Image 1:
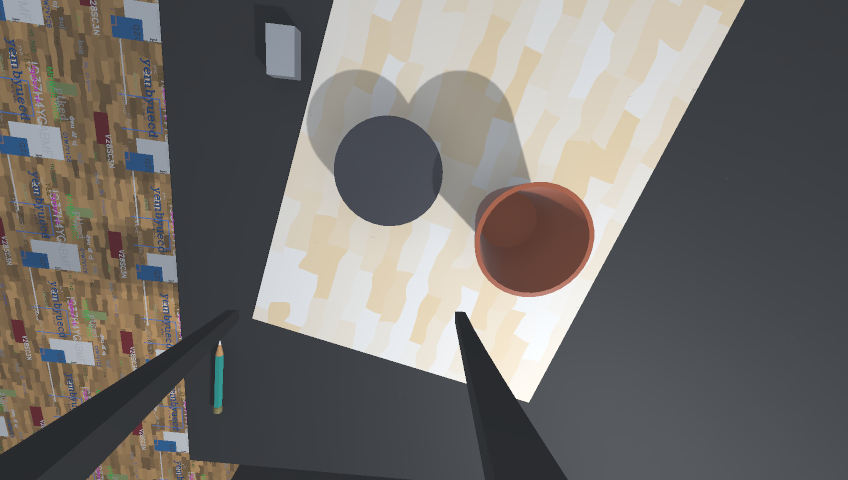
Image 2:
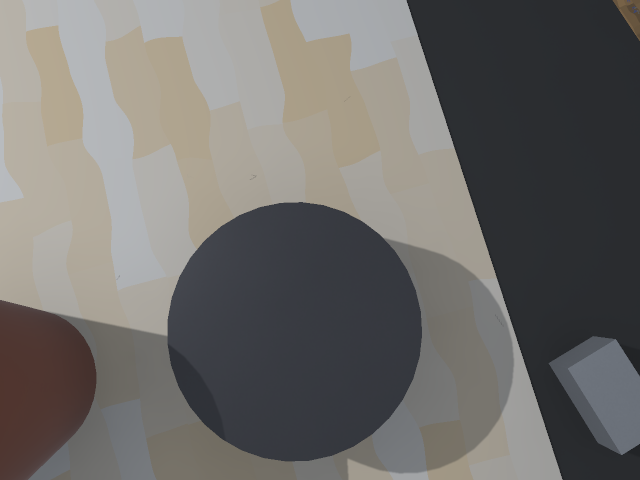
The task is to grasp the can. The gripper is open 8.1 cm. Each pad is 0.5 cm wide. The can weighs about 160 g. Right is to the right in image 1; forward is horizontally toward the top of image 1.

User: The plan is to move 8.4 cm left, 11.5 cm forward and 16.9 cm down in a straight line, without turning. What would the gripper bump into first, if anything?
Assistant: Nothing
